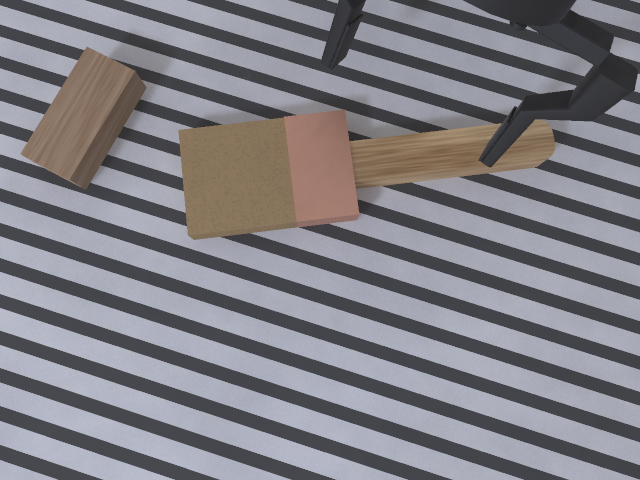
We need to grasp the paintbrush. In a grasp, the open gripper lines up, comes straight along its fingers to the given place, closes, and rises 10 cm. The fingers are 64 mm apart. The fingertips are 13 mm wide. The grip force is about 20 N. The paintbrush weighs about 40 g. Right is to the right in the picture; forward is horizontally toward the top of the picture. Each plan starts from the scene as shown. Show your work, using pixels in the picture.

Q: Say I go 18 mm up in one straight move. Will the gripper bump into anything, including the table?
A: Path of the gripper's tip: (409, 107) to (418, 87)
Height above the table: 39 mm to 57 mm
Nothing is in the way.
Answer: No

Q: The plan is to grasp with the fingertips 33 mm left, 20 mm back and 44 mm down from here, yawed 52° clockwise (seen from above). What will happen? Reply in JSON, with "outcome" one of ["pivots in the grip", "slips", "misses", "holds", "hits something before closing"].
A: Open fingertips: (316, 117) and (329, 256)
Their height above the table: -5 mm
Way in: a finger hits the table at (356, 263).
Answer: {"outcome": "hits something before closing"}

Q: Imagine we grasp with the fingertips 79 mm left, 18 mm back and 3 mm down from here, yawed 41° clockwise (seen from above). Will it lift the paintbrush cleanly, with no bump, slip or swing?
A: Open fingertips: (181, 78) and (223, 235)
Their height above the table: 35 mm
Way in: clear.
Between the pads: nothing. They close 24 mm short of it.
Answer: No

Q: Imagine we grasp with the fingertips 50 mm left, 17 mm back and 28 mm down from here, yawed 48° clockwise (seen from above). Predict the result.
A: Open fingertips: (271, 98) and (294, 244)
Their height above the table: 11 mm
Way in: clear.
The fingers overlap it by 7 mm from their tips.
Width at the pads: 45 mm
Once gripped, the pads press on it head-on.
Weight: about 40 g
Center of mass: (336, 167)
The pads can hold that.
Answer: It's held firmly, and lifts cleanly.

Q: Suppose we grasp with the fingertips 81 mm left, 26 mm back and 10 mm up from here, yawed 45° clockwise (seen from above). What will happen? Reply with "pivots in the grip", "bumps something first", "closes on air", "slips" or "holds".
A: Open fingertips: (172, 83) and (204, 254)
Their height above the table: 48 mm
Way in: clear.
Between the pads: nothing. They close 55 mm to the side of it.
Answer: closes on air
